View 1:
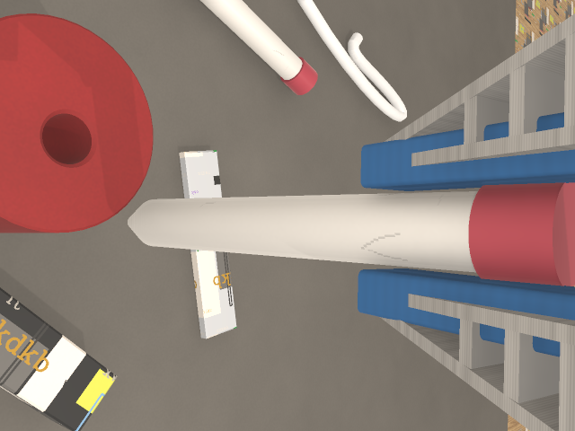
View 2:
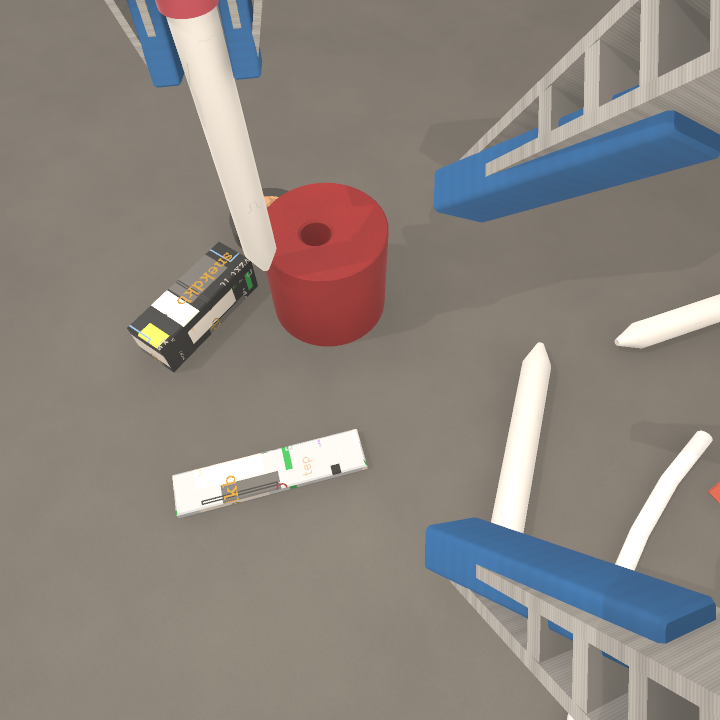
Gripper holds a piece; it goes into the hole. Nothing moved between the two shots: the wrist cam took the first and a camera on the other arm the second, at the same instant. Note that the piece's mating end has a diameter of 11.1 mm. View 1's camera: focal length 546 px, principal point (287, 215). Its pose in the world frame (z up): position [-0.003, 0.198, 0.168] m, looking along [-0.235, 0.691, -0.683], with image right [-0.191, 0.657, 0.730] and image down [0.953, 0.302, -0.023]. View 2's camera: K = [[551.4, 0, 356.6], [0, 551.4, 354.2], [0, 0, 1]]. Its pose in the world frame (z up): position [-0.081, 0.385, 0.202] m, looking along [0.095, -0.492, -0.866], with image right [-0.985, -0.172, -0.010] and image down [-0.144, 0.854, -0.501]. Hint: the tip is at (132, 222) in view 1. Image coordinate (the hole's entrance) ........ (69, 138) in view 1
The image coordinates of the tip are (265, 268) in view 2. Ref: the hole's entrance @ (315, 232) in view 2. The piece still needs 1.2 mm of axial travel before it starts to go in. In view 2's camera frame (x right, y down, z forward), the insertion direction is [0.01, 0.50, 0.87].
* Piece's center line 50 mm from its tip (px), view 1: (276, 226)
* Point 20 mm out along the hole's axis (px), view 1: (114, 126)
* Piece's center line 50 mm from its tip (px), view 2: (232, 154)
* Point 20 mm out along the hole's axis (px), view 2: (311, 192)
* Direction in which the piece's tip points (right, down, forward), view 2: [0.04, 0.50, 0.87]
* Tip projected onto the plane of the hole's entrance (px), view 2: (265, 270)
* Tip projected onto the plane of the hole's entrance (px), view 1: (129, 222)
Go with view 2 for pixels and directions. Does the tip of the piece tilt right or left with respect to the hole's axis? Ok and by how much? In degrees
Right, 2°
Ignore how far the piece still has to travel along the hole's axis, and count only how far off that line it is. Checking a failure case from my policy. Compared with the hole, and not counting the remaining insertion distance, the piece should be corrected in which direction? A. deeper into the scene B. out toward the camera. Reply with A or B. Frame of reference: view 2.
A
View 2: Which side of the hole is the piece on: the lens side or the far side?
the lens side
